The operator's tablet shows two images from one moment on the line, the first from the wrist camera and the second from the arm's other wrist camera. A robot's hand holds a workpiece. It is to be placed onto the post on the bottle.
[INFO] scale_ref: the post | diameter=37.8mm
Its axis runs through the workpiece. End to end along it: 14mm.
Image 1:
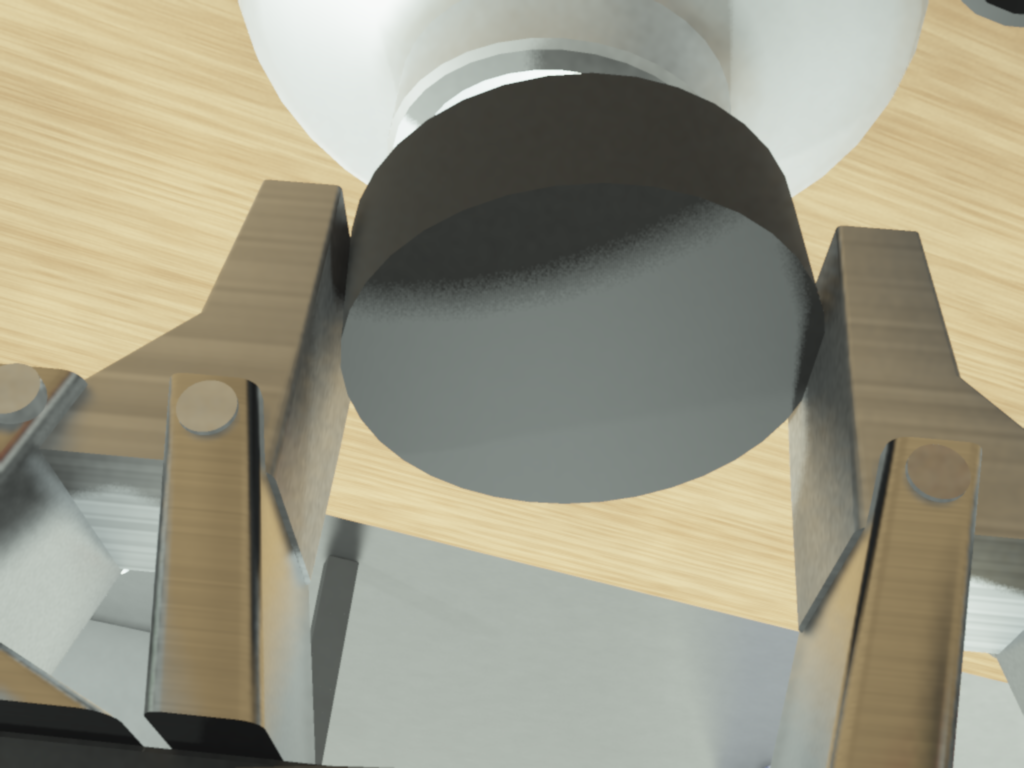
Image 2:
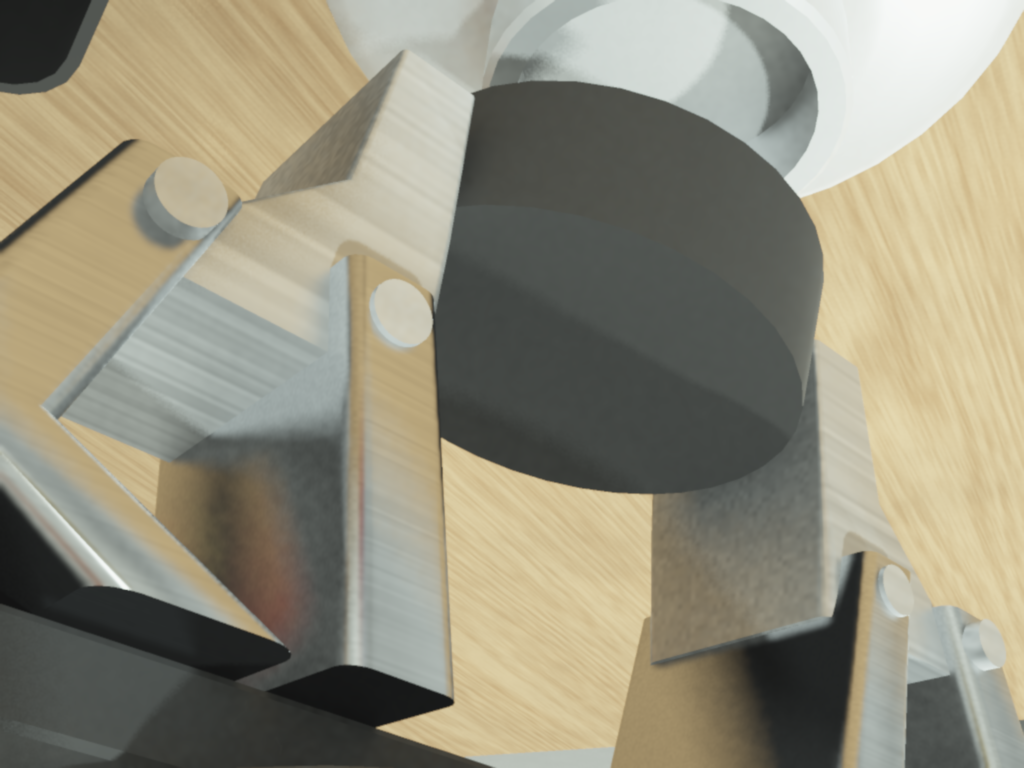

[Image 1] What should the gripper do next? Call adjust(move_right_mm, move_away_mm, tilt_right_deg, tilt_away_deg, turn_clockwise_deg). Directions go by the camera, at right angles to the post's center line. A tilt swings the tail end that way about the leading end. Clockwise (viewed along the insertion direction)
adjust(-2.4, 6.0, -7, 8, 0)
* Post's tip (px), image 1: (556, 178)
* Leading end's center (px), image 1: (572, 257)
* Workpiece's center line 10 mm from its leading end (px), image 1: (578, 332)
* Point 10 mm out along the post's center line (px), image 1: (549, 248)
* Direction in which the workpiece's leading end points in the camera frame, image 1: [-0.03, -0.77, 0.64]
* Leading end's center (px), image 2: (596, 252)
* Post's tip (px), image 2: (662, 120)
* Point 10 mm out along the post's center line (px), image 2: (661, 192)
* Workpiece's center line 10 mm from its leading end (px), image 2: (571, 333)
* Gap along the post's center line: 15.8 mm
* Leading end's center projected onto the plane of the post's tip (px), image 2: (604, 137)
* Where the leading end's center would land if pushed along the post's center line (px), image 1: (582, 141)
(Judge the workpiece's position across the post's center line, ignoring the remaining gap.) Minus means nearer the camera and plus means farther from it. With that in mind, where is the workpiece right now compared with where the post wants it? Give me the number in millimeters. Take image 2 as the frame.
+2.6 mm
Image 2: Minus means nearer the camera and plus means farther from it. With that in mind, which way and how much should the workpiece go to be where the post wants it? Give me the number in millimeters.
-2.6 mm
